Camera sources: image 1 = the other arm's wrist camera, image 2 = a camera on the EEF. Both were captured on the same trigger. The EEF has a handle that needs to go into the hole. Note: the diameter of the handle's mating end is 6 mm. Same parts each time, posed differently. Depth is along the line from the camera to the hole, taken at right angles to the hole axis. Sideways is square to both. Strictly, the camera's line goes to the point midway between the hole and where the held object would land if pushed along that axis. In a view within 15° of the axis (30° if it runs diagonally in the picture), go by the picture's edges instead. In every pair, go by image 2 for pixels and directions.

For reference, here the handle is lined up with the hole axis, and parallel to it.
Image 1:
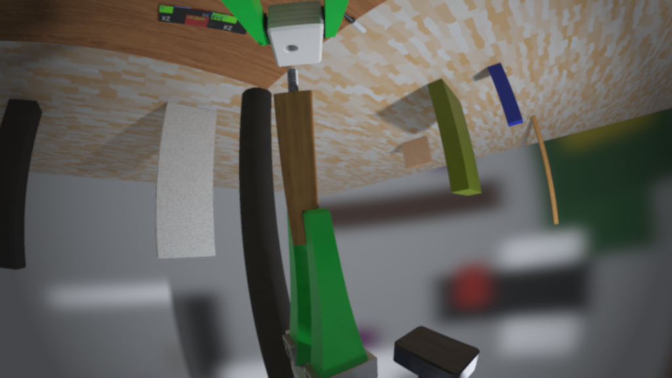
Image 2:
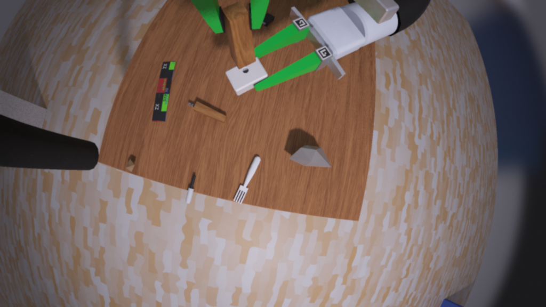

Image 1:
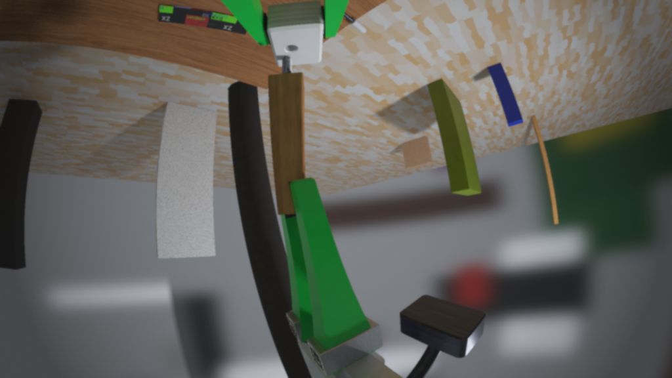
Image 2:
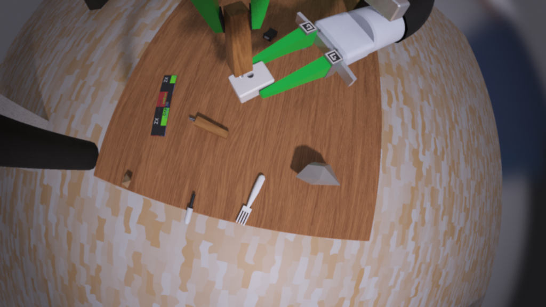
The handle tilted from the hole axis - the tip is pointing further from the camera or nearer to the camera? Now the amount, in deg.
3° nearer
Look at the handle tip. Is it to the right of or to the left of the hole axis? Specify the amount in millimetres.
10 mm left
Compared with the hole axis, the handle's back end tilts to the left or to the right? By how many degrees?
3° right
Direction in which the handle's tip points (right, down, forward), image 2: [-0.10, 0.15, 0.98]

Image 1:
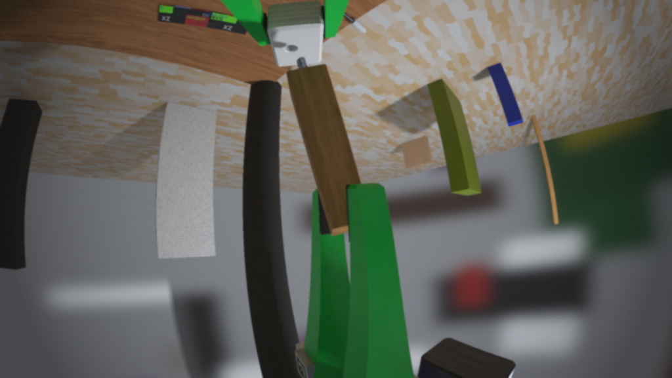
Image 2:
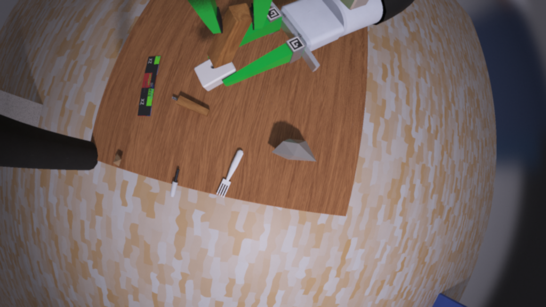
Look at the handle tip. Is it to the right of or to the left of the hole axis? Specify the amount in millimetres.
3 mm right
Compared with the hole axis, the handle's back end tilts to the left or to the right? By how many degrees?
20° right
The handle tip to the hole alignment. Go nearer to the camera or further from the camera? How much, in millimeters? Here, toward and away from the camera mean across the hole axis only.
6 mm further
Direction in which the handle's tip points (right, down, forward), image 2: [-0.43, -0.02, 0.90]
